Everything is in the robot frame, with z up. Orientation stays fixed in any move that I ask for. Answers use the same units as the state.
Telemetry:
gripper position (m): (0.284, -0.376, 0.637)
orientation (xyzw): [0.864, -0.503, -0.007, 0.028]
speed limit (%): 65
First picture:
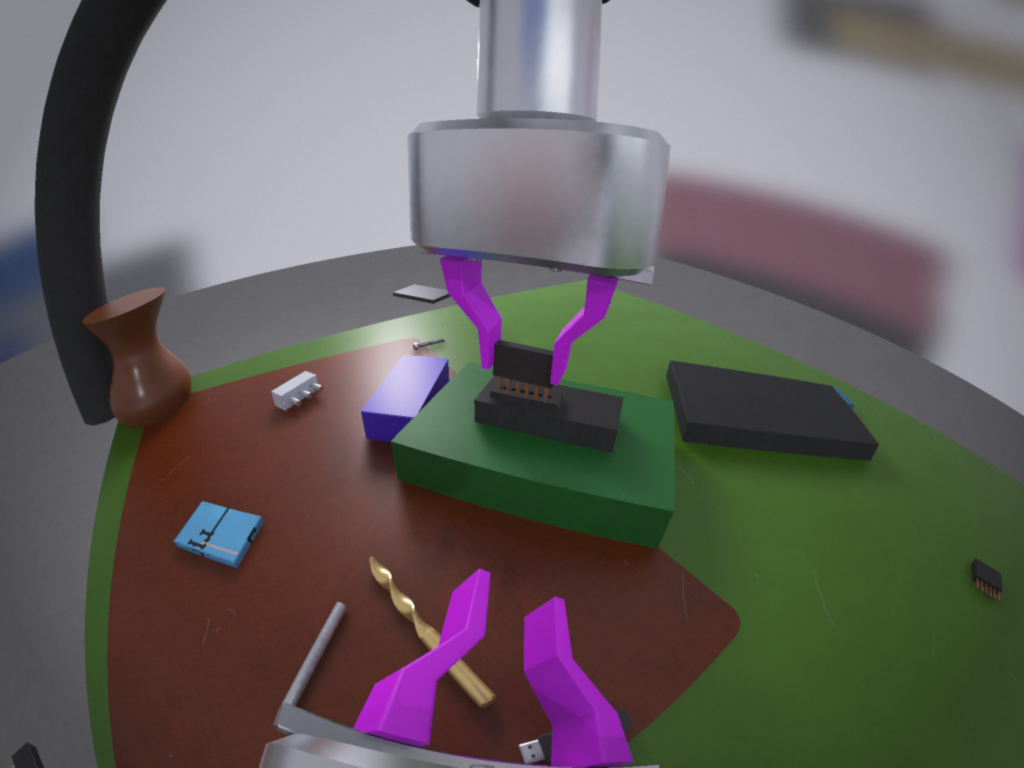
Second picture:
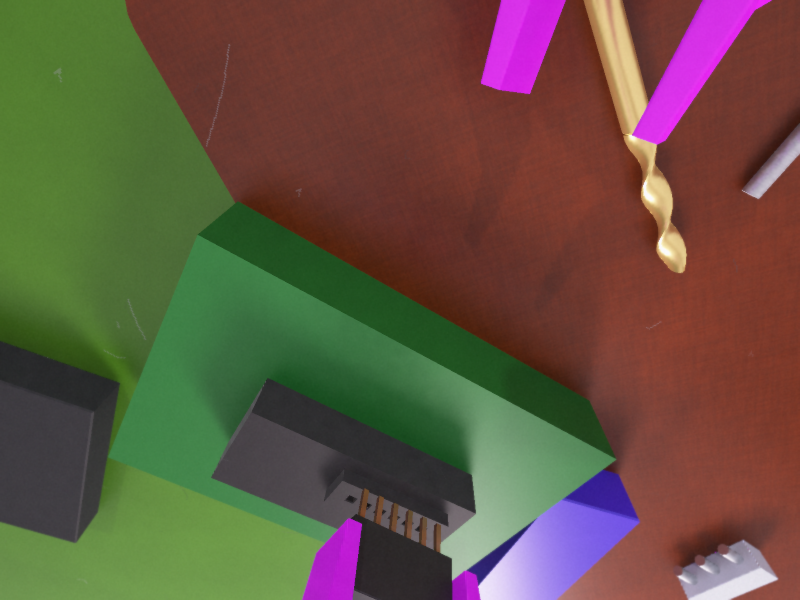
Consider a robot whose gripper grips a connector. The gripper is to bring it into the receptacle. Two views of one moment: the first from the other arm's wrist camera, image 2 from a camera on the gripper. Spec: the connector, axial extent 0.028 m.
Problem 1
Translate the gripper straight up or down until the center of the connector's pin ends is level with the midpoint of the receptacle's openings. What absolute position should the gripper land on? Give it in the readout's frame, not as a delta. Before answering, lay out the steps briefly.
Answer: Now at (0.284, -0.376, 0.637)
Move by (0.000, 0.000, -0.003)
x: 0.284 + 0.000 = 0.284
y: -0.376 + 0.000 = -0.376
z: 0.637 - 0.003 = 0.634
So: (0.284, -0.376, 0.634)
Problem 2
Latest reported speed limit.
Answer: 65%
